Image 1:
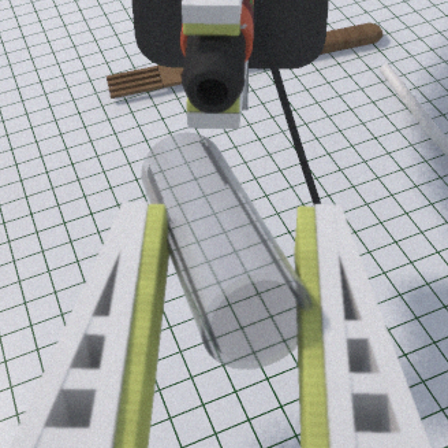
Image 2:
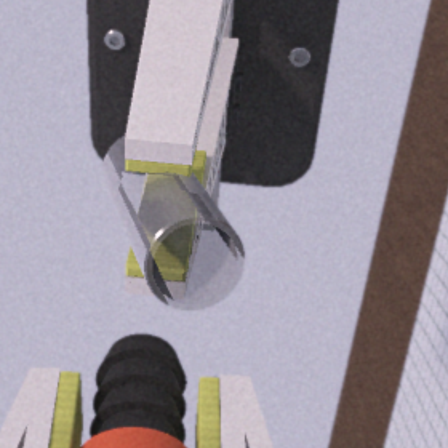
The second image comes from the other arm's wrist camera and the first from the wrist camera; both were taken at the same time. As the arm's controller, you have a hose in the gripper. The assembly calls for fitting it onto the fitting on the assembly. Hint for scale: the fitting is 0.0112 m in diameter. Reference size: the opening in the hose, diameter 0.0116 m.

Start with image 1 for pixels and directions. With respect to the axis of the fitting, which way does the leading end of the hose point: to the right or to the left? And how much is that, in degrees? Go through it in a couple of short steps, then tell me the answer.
Leading end at (182, 170)
30 mm back along its center line: (229, 265)
If it were straight, that would be at (165, 307)
The difference has a component of 58.8 px to the right
At about 7.49 px/mm, that's 58.8 / 7.49 = 7.9 mm
Its back end leans asin(7.9 / 30) = 15° that way, so its leading end points to the left
Final answer: left, 15°
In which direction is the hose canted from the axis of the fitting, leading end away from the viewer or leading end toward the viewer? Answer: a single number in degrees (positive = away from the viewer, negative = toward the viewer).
14
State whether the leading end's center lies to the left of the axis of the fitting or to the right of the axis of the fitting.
left
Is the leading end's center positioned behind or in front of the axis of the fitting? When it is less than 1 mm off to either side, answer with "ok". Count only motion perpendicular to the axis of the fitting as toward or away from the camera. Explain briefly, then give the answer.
Image 1: leading end at (182, 170), fitting at (212, 92)
Image 2: leading end at (195, 264), fitting at (142, 358)
Let g be the gap along the axis, d the offset away from image 1's camera, and s the offset to the right in image 1
s ≈ -3.5 mm
In image 1 it looks 13.1 mm out along the axis: 0.54 g + 0.84 d + 0.02 s = 13.1
In image 2 it looks 12.9 mm out along the axis: 0.71 g + 0.11 d - 0.7 s = 12.9
Solving: g = 13.6 mm, d = 6.9 mm
Final answer: behind
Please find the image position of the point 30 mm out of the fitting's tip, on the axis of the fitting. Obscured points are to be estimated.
(201, 205)
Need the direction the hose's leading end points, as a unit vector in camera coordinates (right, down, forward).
[-0.28, -0.43, 0.86]
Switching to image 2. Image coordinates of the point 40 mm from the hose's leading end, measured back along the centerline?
(144, 175)
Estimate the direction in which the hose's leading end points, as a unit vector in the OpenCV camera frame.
[0.20, 0.44, -0.87]
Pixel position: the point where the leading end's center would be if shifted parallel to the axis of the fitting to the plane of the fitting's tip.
(194, 336)
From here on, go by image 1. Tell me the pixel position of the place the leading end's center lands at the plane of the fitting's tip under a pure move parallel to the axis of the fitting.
(188, 122)
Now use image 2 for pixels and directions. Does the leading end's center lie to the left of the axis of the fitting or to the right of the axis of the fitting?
right
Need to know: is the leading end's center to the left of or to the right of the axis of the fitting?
right
